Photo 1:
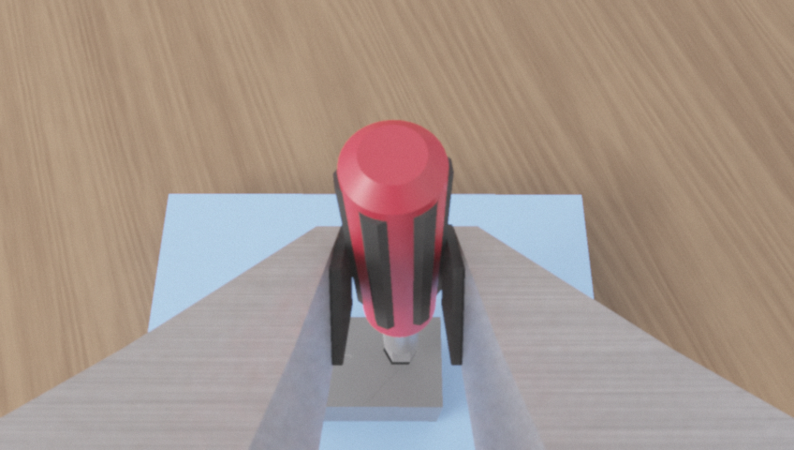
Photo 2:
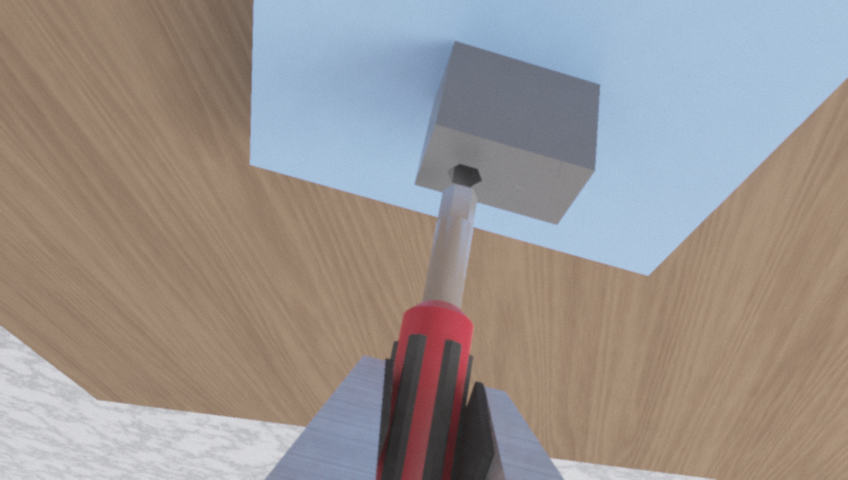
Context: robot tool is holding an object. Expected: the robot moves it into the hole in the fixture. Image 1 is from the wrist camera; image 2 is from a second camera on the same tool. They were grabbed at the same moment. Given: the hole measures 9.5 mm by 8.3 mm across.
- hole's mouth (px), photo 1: [400, 349]
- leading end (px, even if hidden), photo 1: [401, 348]
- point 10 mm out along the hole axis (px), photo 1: [400, 341]
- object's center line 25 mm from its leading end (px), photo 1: [400, 317]
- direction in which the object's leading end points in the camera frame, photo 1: [0.02, 0.45, 0.89]
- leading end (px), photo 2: [460, 192]
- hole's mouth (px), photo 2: [464, 175]
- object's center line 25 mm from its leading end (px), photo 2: [445, 280]
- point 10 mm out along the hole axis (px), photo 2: [458, 206]
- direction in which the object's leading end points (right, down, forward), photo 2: [0.17, -0.85, 0.50]
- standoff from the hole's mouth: 6 mm
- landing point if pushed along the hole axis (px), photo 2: [464, 173]
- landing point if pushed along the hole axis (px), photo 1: [401, 353]

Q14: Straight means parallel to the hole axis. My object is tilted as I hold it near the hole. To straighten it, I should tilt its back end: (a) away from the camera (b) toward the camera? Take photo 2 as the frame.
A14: b

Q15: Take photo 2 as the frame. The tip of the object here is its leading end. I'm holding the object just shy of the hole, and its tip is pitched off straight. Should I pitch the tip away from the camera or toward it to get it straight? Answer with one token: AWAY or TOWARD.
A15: AWAY

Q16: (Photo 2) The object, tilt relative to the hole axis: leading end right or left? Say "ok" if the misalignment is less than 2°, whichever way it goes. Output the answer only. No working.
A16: ok

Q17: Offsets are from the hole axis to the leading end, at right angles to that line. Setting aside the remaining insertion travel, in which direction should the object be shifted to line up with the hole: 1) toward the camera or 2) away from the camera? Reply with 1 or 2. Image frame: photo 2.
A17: 2

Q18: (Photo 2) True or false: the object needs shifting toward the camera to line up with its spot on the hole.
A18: False

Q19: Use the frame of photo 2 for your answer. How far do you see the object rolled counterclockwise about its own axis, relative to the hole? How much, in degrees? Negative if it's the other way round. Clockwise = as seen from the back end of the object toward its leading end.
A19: 0

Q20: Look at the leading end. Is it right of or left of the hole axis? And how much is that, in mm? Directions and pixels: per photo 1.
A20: 0 mm
